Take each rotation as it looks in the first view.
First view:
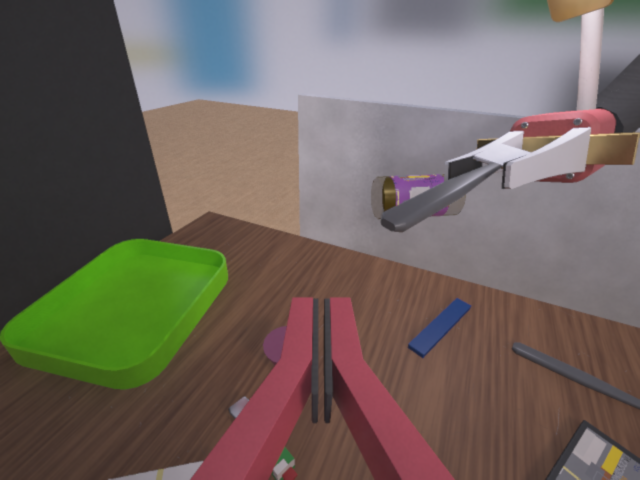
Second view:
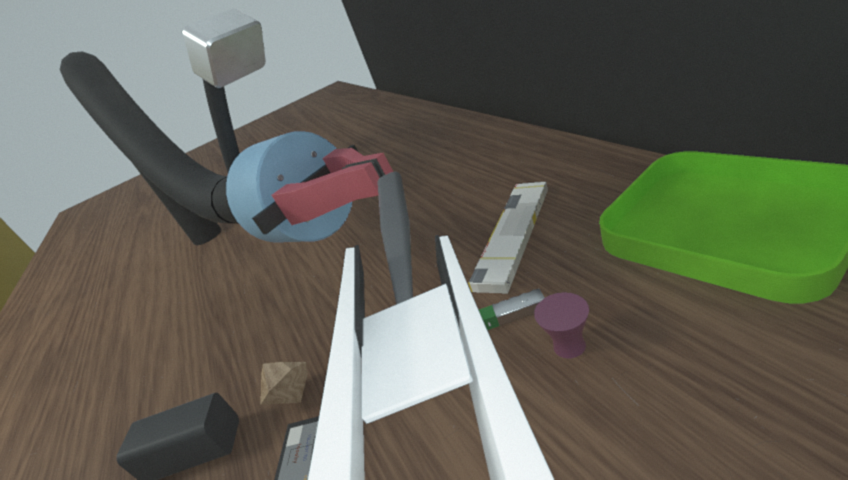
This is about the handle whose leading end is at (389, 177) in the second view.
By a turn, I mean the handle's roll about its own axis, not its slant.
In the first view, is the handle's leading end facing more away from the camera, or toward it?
toward
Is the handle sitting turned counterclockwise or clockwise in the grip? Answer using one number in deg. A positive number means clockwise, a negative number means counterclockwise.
+19
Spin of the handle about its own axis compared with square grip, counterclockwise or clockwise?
clockwise
